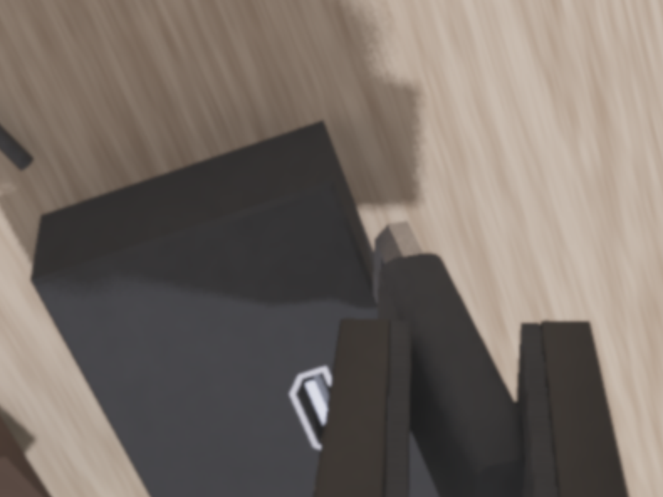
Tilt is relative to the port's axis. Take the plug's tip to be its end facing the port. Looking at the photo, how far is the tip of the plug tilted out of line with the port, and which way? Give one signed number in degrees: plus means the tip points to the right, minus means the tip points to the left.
-9°

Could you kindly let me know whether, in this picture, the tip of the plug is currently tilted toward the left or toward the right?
The tip is tilted toward the left.

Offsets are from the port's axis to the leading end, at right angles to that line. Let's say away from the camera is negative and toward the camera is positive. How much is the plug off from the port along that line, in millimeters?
+24.8 mm

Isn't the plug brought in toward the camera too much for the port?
Yes

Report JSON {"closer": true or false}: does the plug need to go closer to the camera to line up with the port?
{"closer": false}

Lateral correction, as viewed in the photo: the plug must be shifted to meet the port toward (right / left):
Left

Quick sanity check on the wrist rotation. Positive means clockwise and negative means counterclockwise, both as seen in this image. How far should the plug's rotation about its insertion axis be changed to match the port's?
-18°

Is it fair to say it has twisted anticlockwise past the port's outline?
No

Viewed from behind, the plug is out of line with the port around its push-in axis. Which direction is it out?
Clockwise

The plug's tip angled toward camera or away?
toward

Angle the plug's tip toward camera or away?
away
